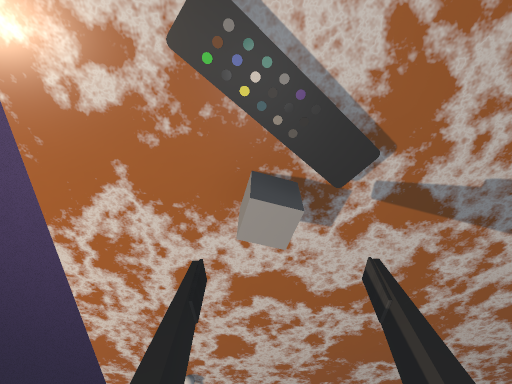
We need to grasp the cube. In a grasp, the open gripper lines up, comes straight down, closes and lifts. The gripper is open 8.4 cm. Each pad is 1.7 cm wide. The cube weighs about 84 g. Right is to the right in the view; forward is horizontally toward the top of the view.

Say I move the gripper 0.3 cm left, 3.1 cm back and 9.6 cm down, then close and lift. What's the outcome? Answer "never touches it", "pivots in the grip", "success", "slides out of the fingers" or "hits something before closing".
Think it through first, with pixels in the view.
Open fingertips: (224, 209) and (316, 207)
Their height above the table: 2.1 cm
Way in: clear.
The fingers overlap it by 2.4 cm from their tips.
Width at the pads: 5.2 cm
Once gripped, the pads press on it about 15° from head-on.
Weight: about 84 g
Center of mass: (268, 209), 0.1 cm horizontally from the middle of where it's gripped
The pads can hold that.
Answer: success
